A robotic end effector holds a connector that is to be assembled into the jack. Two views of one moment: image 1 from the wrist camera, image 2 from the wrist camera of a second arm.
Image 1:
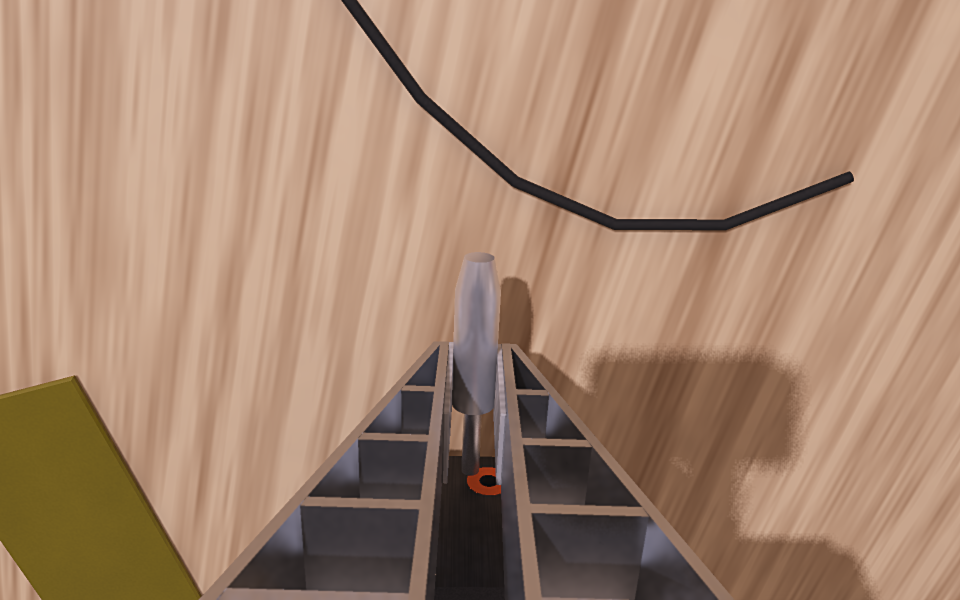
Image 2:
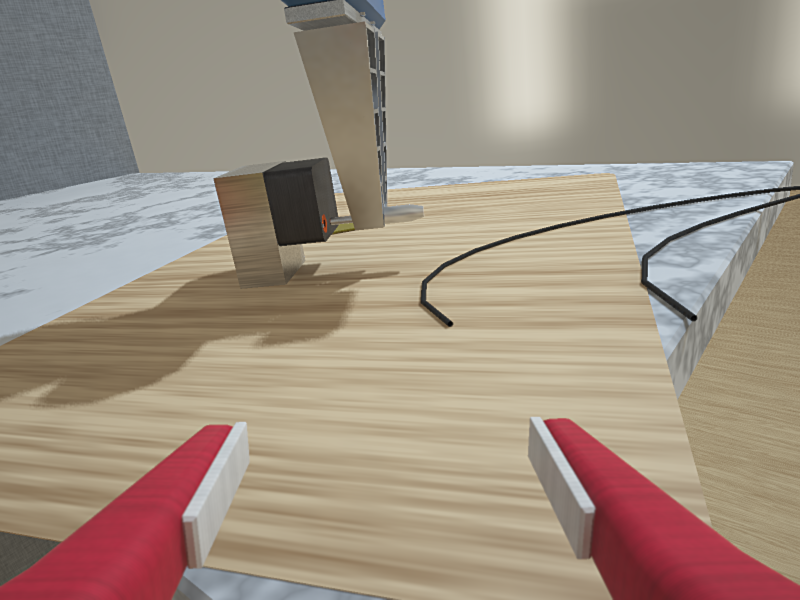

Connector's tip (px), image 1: (470, 472)
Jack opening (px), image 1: (488, 480)
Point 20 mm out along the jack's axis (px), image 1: (493, 405)
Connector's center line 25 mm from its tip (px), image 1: (474, 374)
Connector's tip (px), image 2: (330, 221)
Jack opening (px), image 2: (324, 223)
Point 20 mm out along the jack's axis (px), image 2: (360, 219)
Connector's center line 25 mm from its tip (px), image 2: (375, 216)
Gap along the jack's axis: 2.2 mm
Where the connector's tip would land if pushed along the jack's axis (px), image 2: (326, 221)
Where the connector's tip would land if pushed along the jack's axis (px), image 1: (469, 480)
